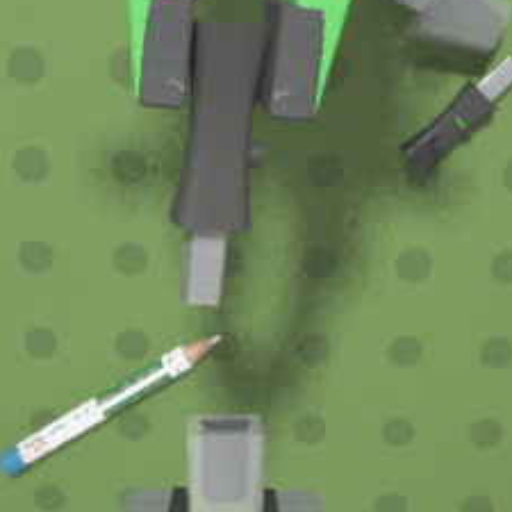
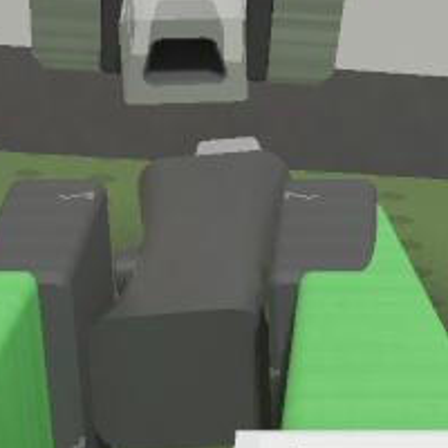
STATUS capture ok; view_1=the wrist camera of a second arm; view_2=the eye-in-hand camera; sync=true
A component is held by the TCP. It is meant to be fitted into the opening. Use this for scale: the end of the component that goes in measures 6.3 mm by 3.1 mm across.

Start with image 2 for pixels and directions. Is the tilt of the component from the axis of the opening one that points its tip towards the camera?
No
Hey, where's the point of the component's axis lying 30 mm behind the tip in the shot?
[196, 314]
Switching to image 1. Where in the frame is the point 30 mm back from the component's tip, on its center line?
[222, 95]
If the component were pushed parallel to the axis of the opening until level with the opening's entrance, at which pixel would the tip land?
[200, 421]
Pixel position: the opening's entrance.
[226, 424]
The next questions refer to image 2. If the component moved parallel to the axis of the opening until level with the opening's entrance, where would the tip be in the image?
[227, 73]
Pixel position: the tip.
[229, 156]
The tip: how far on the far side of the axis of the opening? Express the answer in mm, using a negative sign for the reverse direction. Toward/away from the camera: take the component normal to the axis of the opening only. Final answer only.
1.1
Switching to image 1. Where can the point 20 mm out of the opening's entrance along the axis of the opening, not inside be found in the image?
[228, 297]
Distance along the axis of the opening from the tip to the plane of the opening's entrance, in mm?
18.9 mm
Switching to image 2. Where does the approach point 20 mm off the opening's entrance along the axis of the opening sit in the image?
[180, 148]
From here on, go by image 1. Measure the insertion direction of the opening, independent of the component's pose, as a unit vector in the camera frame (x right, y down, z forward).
[-0.02, 0.96, 0.29]
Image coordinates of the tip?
[201, 301]
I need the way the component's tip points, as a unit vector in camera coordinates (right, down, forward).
[-0.10, 0.93, 0.34]
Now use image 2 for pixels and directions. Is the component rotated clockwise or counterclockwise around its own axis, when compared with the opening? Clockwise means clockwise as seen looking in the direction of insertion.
Counterclockwise
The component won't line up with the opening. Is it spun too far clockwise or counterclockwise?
It's spun 5° too far counterclockwise.
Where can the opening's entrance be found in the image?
[184, 61]
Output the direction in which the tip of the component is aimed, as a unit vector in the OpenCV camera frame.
[-0.01, -0.42, 0.91]
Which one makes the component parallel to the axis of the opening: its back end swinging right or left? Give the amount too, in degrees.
Right, 5°
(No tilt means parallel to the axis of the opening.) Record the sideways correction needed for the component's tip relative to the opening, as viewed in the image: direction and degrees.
Left, 5°
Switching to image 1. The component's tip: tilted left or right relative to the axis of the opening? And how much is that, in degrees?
Left, 5°
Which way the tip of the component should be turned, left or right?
It should be turned to the right.
